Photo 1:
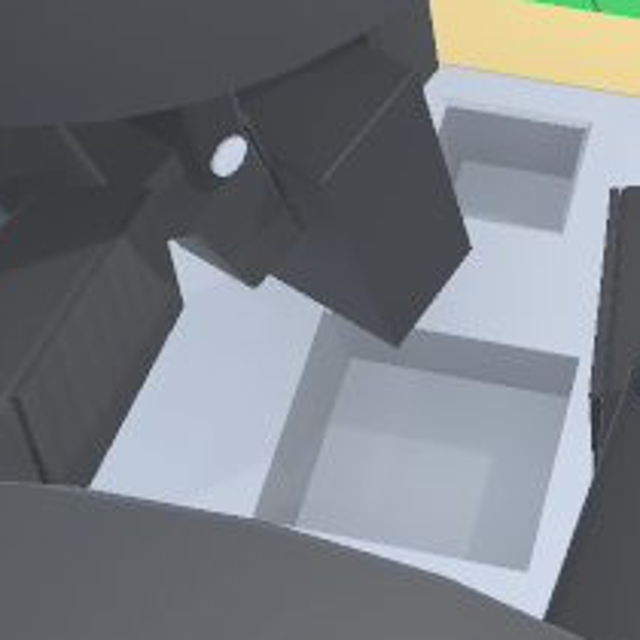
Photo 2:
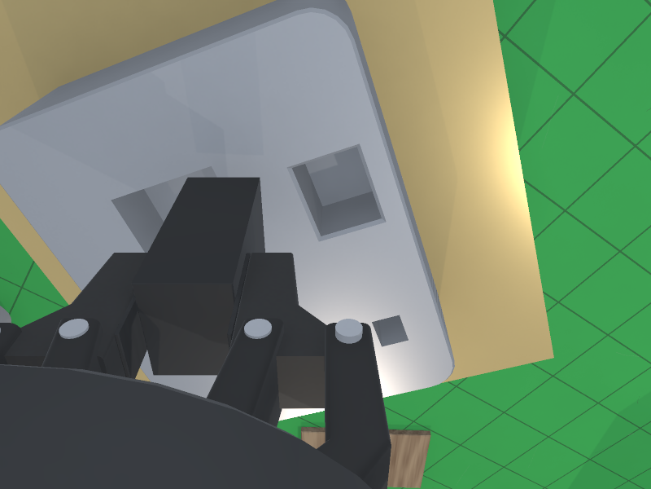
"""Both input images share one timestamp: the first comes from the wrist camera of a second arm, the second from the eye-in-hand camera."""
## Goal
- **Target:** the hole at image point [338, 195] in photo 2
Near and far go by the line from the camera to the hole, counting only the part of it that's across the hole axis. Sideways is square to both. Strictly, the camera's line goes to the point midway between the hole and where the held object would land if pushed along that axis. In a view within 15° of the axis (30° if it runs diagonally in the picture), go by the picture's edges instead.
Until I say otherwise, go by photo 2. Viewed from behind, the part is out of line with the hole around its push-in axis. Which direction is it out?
Clockwise
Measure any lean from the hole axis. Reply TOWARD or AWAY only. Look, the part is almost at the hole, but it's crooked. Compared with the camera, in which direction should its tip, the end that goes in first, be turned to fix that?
TOWARD
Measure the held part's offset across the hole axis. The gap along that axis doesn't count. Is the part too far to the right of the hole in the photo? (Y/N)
N
